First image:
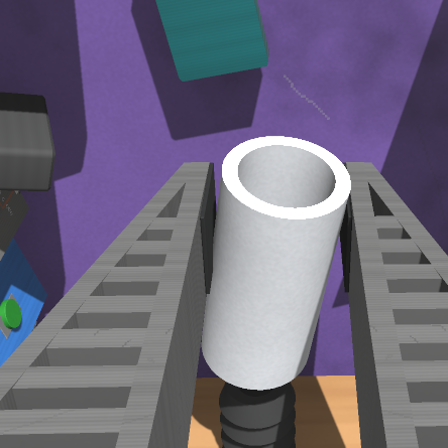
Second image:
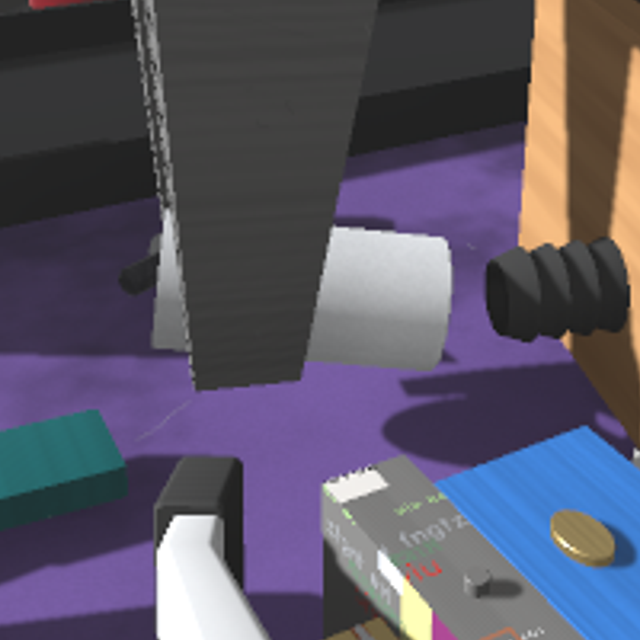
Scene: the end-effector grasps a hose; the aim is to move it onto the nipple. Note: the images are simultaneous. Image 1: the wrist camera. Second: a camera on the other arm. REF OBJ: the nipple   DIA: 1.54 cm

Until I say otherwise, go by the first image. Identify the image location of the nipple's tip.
(256, 381)
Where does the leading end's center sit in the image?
(255, 345)
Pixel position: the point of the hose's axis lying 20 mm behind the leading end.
(269, 272)
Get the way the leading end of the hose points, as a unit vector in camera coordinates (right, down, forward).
[-0.18, 0.78, 0.59]
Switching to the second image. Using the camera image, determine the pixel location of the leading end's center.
(437, 304)
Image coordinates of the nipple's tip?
(496, 297)
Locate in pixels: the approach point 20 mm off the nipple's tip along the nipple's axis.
(371, 311)
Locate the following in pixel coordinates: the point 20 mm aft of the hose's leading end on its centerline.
(307, 292)
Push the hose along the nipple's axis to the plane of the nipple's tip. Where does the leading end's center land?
(496, 297)
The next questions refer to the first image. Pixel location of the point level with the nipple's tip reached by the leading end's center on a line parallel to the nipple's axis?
(256, 381)
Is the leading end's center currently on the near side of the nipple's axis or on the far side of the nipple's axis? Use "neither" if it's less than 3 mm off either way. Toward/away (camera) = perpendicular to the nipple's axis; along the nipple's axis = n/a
neither
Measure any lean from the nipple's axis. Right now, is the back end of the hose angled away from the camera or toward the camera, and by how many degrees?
Toward the camera, 9 degrees
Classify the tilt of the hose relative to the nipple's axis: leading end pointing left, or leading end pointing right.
left
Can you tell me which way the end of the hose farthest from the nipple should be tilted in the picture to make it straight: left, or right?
Left
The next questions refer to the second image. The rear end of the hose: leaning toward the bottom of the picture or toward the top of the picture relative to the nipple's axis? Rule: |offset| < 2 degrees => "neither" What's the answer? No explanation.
up
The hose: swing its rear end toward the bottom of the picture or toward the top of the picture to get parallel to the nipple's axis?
down
